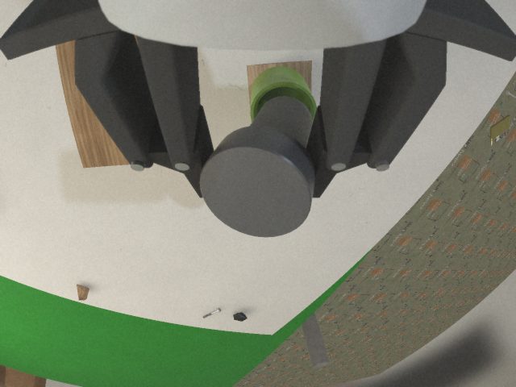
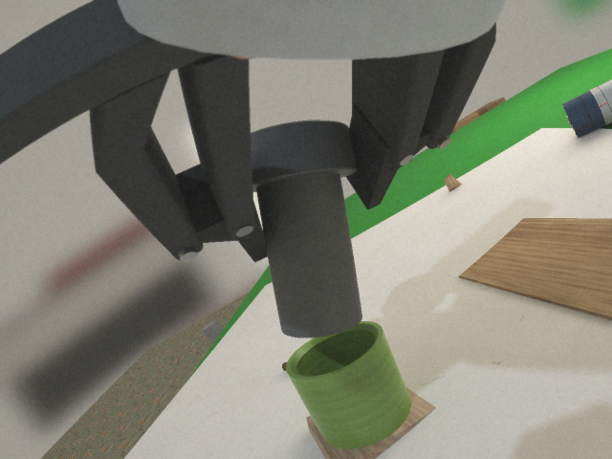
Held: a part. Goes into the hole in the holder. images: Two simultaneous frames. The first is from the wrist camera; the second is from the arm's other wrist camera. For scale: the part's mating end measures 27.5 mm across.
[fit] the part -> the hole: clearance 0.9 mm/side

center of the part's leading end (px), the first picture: x=285, y=121
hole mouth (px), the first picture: x=283, y=113
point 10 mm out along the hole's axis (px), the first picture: x=285, y=121
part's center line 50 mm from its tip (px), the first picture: x=261, y=176
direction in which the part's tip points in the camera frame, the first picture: [0.25, -0.60, 0.76]
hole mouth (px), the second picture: x=333, y=348
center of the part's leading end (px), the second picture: x=321, y=322
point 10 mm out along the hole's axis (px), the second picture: x=322, y=323
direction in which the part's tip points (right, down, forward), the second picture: [0.17, 0.99, 0.04]
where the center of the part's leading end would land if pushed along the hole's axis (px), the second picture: x=333, y=347
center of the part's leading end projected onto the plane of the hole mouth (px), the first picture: x=283, y=113
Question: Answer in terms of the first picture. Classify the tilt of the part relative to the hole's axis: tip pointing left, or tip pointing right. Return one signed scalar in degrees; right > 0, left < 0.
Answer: 14
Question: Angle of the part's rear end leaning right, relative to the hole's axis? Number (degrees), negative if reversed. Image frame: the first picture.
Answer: -14
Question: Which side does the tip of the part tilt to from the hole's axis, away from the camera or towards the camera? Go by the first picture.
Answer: away
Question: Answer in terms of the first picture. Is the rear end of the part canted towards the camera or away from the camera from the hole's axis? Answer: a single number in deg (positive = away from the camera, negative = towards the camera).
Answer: -4
